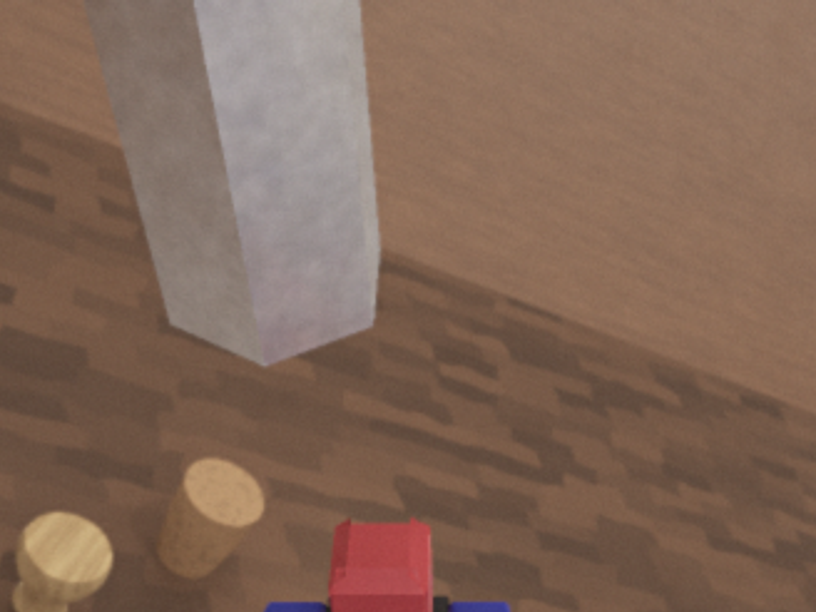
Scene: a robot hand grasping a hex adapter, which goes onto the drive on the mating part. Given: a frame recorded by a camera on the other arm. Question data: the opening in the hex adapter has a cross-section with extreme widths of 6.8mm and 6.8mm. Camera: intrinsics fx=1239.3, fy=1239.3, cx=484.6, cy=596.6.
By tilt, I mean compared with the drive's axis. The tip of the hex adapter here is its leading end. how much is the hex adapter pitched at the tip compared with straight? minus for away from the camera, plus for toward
-5°

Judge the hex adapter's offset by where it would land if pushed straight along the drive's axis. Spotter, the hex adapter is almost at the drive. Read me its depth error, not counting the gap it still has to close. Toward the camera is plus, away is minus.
-13.0 mm

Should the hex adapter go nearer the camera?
Yes

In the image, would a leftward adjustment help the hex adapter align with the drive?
No
